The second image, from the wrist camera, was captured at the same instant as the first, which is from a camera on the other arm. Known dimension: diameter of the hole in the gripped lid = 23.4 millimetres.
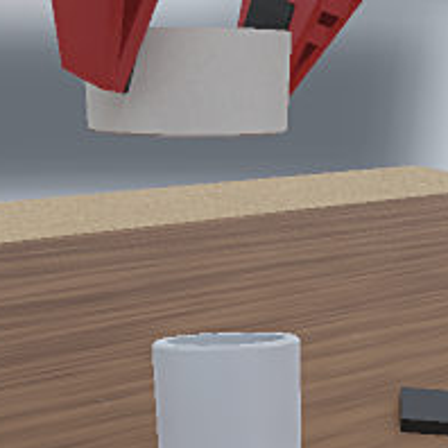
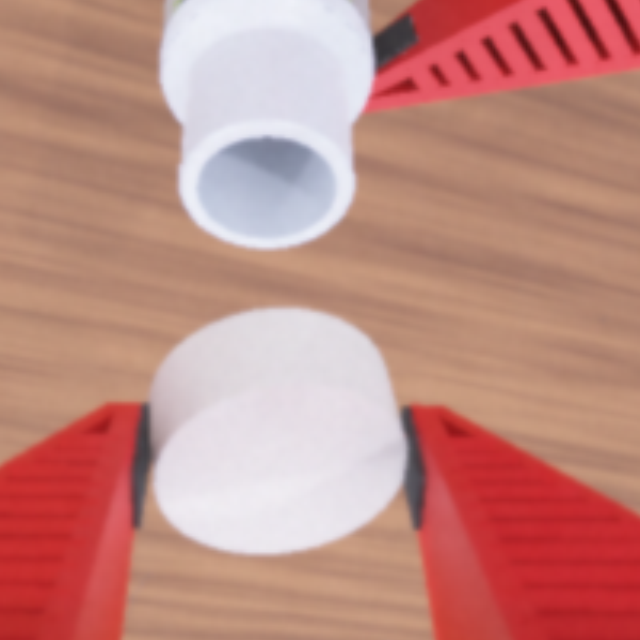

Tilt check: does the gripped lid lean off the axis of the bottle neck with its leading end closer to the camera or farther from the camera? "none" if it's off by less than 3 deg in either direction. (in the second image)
farther

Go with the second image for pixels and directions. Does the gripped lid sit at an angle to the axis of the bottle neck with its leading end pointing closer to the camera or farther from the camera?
farther

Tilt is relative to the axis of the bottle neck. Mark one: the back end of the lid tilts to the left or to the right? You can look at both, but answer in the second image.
right

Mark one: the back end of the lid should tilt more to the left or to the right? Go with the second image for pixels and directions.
left

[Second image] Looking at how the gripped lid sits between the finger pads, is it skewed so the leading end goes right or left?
left

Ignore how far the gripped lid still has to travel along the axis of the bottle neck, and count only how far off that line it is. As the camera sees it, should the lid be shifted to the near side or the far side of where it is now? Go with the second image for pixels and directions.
the near side

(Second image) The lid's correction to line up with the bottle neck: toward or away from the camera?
Toward
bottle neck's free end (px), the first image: [225, 338]
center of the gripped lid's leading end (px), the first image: [187, 129]
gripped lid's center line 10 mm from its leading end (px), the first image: [187, 46]
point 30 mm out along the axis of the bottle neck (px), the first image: [217, 112]
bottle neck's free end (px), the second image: [266, 190]
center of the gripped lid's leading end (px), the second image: [268, 397]
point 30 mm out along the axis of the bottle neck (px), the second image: [266, 383]
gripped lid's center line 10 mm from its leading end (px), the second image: [280, 463]
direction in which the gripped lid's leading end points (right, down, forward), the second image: [-0.13, -0.71, 0.69]
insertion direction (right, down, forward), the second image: [0.00, -0.81, 0.59]
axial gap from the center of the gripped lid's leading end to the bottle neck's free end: 28.4 mm
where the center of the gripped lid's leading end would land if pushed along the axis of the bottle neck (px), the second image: [268, 218]
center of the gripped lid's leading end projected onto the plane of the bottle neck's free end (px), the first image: [197, 338]

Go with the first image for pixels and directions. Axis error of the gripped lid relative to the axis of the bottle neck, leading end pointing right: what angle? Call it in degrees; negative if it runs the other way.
-3

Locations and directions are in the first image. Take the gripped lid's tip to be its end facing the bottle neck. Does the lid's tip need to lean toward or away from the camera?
It needs to lean toward the camera.

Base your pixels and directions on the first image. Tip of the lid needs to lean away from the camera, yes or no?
No

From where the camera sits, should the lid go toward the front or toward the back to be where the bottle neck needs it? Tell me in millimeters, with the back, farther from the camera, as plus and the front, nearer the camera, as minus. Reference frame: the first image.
-2.8 mm

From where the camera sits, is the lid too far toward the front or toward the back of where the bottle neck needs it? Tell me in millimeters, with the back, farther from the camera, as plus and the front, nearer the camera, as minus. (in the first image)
+2.8 mm
